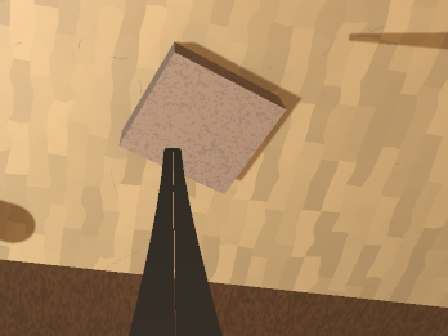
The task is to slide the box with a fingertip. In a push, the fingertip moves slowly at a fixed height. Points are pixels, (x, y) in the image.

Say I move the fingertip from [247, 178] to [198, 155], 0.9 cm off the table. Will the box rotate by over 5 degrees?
Yes.
